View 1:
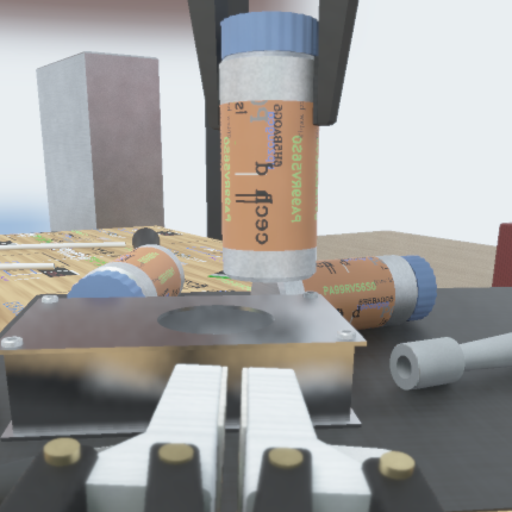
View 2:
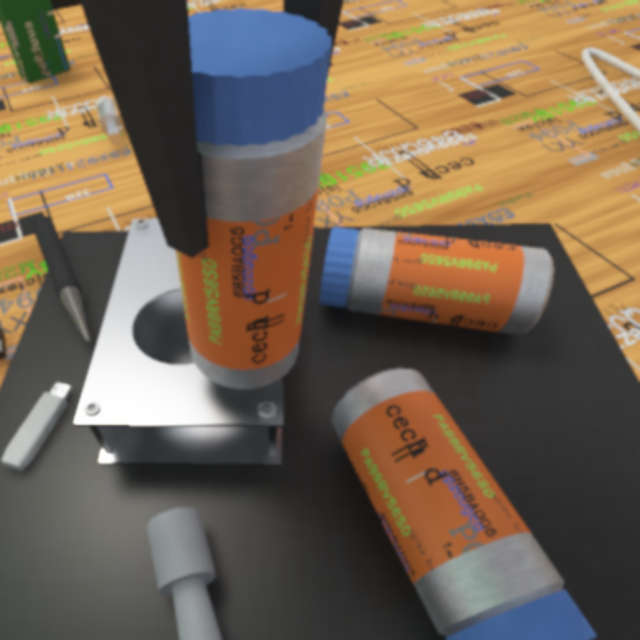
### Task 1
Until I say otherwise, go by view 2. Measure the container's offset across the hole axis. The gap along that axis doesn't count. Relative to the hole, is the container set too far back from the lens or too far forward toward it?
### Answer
Too far forward toward the lens, 27.3 mm.

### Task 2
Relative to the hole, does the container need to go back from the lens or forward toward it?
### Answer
Back from the lens, 27.3 mm.

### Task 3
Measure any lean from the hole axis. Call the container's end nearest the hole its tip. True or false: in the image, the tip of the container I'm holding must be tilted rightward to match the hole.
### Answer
True

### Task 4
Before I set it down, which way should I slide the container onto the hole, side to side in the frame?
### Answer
Left
